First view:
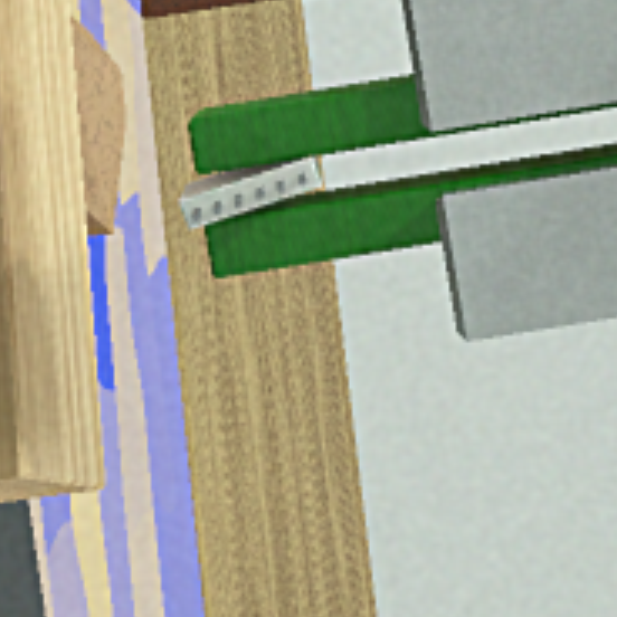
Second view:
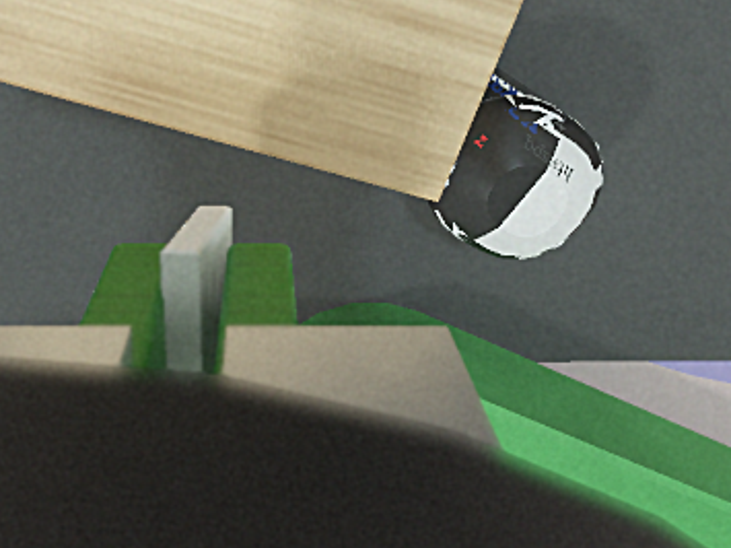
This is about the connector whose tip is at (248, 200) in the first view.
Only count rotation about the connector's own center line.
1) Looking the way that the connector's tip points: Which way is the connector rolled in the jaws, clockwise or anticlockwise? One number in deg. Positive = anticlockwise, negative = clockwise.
-9

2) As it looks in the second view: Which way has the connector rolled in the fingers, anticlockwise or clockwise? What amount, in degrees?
9° clockwise
